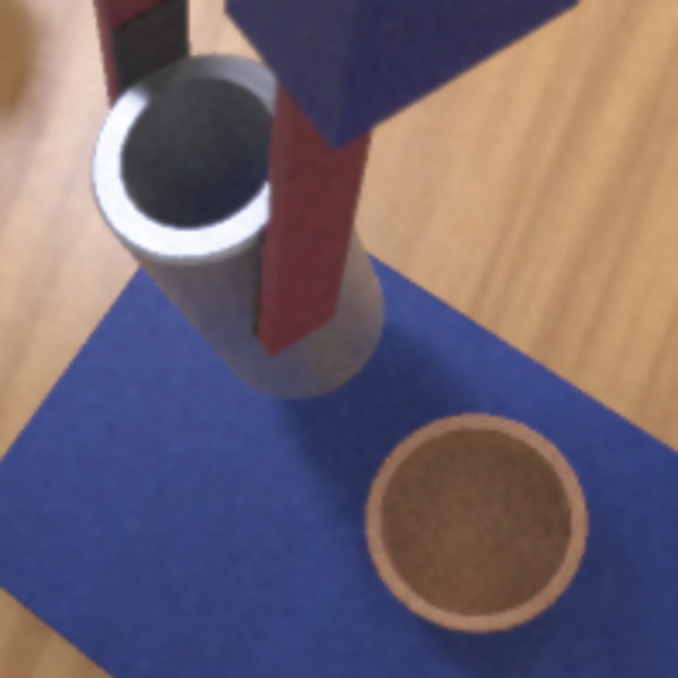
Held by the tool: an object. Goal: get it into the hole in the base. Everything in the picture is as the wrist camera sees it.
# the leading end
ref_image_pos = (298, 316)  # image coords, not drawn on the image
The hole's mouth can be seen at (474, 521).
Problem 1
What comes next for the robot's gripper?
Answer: Tilt the object's back end 3 deg right and 6 deg down in the image, pivoting on its leading end. Shift the object 25 mm right and 31 mm down in the image. Then guide it straight in.
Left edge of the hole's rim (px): (379, 523)
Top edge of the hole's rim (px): (471, 428)
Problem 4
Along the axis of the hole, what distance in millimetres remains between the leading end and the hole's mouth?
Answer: Hard to tell when looking along the axis: roughly 0 to 15 mm. A side view would settle it.
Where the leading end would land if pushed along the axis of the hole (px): (301, 321)
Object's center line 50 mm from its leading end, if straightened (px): (226, 206)
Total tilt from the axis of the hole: 6 deg
